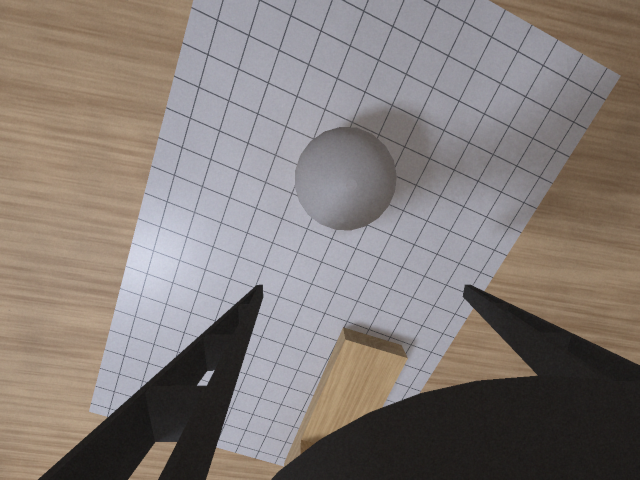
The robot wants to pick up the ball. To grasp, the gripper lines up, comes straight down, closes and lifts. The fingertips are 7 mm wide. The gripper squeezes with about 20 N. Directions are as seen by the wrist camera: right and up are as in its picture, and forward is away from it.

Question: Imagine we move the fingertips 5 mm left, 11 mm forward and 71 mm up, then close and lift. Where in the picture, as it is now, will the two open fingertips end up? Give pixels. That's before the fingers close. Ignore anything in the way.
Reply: [257, 162] and [444, 164]

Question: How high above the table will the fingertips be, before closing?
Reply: 29 mm

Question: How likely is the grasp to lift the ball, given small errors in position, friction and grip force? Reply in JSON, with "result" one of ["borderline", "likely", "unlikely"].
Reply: {"result": "likely"}

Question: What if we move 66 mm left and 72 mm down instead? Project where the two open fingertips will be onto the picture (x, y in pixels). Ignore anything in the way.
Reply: [139, 425] and [342, 422]

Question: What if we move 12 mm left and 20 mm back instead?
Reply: [228, 299] and [461, 298]
